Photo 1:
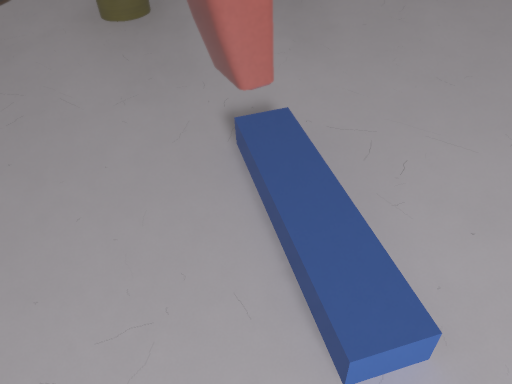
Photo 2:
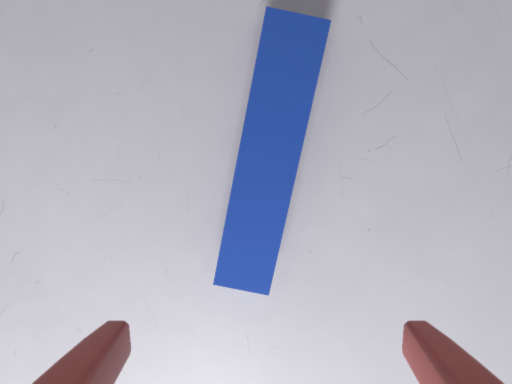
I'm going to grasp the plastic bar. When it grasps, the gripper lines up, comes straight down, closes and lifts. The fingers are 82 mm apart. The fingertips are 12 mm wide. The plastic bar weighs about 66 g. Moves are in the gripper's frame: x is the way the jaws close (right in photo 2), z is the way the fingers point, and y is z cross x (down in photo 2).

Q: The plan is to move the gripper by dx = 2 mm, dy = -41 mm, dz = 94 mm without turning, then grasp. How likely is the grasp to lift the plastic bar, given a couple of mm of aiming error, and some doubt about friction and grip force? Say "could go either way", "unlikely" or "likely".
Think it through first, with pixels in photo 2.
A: Open fingertips: [189, 161] and [346, 159]
Their height above the table: 8 mm
Way in: clear.
The fingers overlap it by 9 mm from their tips.
Width at the pads: 33 mm
Once gripped, the pads press on it about 10° from head-on.
Weight: about 66 g
Center of mass: [267, 160], 0 mm horizontally from the middle of where it's gripped
The pads can hold that.
Answer: likely

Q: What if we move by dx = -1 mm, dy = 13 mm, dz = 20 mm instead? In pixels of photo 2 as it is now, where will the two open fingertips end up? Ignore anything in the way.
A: [149, 335] and [376, 336]

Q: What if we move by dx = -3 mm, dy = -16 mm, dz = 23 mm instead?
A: [139, 258] and [372, 257]

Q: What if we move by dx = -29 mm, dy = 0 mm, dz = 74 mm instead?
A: [123, 249] and [288, 248]

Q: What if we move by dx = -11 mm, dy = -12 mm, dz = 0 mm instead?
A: [91, 301] and [368, 300]

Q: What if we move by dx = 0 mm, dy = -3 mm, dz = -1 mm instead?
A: [127, 329] and [405, 329]

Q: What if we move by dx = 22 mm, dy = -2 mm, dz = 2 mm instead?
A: [202, 327] and [472, 327]

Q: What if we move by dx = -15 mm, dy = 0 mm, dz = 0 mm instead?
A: [80, 336] and [351, 337]

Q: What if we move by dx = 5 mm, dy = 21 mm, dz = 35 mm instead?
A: [177, 333] and [380, 333]
